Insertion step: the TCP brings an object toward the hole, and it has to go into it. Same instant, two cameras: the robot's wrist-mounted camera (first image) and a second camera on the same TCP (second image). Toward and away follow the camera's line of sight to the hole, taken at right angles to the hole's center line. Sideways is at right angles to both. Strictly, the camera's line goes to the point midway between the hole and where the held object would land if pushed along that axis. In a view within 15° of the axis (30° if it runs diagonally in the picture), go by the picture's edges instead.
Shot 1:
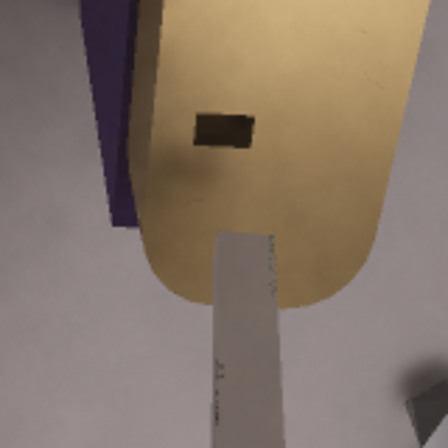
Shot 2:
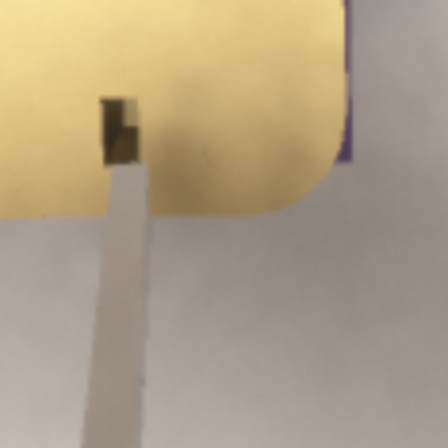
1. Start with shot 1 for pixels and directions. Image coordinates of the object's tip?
[243, 244]
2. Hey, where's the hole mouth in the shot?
[224, 130]
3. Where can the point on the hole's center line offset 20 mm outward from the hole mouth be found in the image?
[244, 189]
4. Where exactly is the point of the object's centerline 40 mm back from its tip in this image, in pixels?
[247, 436]
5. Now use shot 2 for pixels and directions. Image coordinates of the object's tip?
[132, 197]
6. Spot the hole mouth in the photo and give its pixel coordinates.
[120, 132]
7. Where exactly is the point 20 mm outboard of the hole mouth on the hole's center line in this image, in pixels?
[96, 177]
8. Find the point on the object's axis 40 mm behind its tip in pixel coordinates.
[116, 408]
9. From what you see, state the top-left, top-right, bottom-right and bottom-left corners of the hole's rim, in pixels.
[100, 97], [138, 96], [140, 166], [103, 166]
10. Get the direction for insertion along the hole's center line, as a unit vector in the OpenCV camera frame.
[0.09, -0.23, 0.97]
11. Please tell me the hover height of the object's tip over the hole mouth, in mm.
26 mm
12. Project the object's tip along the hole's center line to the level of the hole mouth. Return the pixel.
[158, 134]
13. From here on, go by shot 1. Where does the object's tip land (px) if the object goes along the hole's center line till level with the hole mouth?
[217, 162]
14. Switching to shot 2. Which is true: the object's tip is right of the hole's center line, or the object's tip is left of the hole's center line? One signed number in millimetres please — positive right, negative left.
4
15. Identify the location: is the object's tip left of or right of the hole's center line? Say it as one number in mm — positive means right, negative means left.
4
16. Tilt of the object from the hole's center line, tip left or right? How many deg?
left, 5 degrees
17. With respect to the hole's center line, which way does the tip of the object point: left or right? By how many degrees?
left, 5 degrees
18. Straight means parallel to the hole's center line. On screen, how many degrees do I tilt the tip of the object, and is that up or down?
6°, down
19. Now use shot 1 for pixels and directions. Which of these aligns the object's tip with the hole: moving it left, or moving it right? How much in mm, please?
right, 2 mm
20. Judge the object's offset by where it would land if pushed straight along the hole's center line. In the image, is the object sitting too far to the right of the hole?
No
